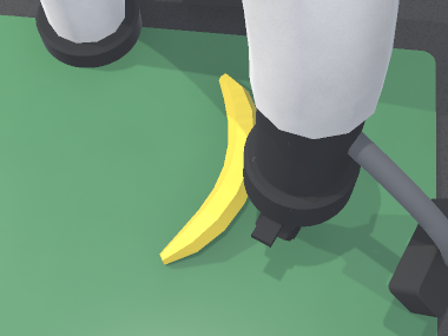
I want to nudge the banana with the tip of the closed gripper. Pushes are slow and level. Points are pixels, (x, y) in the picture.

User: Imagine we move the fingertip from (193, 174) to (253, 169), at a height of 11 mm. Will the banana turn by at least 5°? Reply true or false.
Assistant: true
